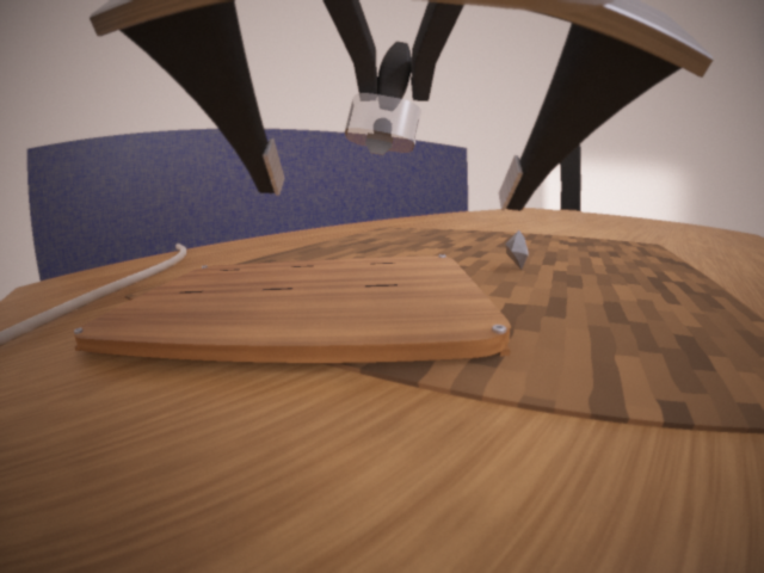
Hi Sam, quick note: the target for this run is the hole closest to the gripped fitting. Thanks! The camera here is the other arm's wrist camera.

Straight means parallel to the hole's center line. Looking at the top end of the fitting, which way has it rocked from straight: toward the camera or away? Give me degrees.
Away from the camera, 8.7°
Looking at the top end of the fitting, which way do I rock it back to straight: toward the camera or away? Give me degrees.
Toward the camera, 8.7°
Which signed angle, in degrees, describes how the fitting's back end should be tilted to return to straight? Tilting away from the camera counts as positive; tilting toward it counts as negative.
-8.7°
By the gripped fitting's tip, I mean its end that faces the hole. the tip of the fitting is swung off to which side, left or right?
left
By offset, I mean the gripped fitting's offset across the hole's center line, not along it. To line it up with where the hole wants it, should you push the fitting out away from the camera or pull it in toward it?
Push out
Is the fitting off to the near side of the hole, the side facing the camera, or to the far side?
near
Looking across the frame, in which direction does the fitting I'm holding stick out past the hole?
To the left.
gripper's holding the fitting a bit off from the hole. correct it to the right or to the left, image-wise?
to the right
